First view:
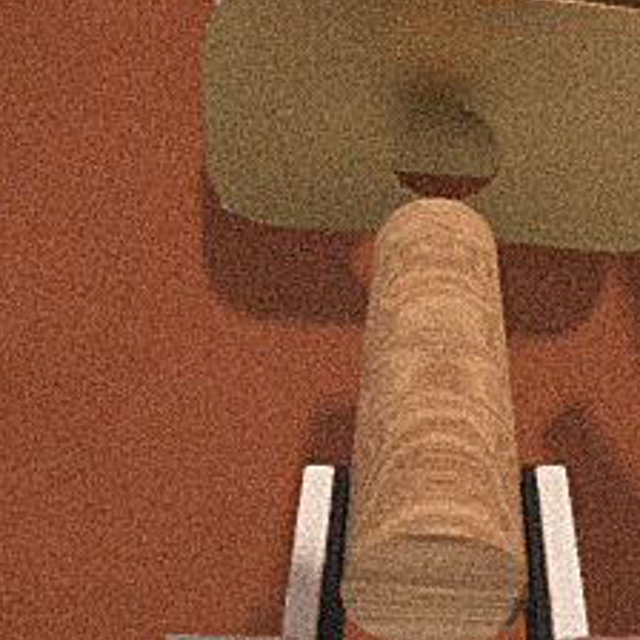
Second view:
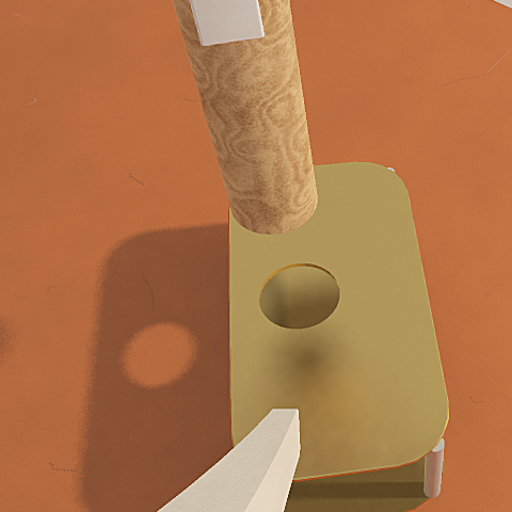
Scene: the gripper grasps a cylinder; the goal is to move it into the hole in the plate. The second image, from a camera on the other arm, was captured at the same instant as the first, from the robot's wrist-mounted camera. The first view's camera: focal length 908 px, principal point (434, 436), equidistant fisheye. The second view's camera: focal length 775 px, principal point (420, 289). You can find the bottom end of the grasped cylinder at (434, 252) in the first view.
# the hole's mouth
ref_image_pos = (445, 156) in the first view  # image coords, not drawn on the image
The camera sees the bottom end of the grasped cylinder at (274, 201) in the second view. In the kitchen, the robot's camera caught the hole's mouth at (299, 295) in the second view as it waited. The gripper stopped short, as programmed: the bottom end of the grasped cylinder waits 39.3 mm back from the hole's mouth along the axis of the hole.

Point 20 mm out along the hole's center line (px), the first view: (446, 196)
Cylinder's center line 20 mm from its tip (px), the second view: (262, 144)
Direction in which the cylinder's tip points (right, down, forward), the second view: [-0.01, 0.58, 0.81]
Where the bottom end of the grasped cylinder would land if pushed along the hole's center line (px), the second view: (292, 290)
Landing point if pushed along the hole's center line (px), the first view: (435, 163)

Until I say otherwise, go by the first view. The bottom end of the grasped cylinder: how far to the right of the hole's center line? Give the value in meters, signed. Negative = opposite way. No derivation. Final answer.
-0.0024

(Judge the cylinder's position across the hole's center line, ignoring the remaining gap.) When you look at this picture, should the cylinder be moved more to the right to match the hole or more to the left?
right

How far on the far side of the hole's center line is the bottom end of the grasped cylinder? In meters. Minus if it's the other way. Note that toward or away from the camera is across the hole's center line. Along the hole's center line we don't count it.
0.0017

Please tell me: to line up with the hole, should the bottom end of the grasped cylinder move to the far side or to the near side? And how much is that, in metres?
0.0017 m to the near side
